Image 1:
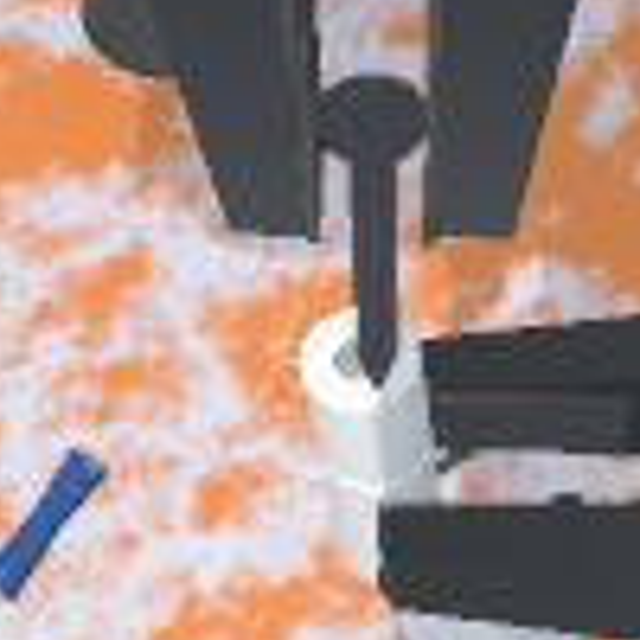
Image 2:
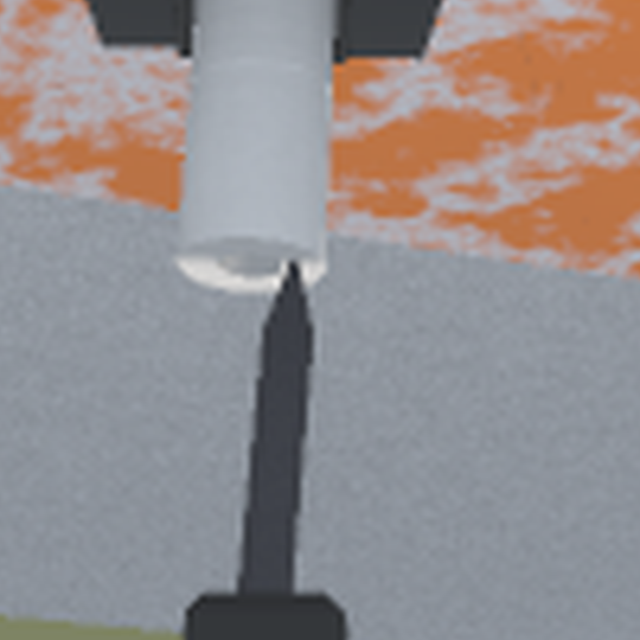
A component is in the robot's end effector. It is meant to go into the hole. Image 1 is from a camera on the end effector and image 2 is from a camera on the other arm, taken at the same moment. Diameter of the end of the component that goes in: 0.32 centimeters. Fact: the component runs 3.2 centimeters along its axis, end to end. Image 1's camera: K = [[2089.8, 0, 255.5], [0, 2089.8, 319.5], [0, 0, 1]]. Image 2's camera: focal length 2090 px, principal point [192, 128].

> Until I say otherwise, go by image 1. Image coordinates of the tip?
[377, 388]
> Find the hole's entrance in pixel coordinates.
[359, 358]
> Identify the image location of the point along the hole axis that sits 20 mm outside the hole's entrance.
[331, 205]
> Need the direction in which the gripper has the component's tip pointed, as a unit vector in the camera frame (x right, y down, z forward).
[0.06, 0.58, 0.81]
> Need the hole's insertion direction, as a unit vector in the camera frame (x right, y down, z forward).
[0.14, 0.54, 0.83]
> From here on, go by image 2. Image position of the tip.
[294, 261]
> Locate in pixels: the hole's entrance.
[250, 265]
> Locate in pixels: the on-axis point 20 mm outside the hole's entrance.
[232, 581]
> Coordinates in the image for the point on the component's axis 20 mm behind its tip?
[266, 573]
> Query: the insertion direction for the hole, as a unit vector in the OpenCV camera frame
[0.06, -0.90, 0.42]
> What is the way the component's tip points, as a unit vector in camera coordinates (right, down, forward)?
[0.10, -0.87, 0.49]
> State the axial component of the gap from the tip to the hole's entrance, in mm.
0.1 mm
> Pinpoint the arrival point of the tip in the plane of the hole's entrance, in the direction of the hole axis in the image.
[294, 259]
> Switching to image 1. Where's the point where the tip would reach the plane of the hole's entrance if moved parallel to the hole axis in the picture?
[377, 389]
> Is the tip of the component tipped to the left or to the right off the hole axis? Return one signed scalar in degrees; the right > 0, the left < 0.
-5
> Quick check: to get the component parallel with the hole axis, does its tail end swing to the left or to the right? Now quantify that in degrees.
Left, 5 degrees
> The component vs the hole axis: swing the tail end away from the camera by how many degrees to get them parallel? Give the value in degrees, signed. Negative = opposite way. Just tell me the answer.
-1
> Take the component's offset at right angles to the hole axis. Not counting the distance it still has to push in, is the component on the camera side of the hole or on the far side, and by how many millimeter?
On the camera side, 3.0 mm.
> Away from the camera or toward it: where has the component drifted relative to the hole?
Toward it
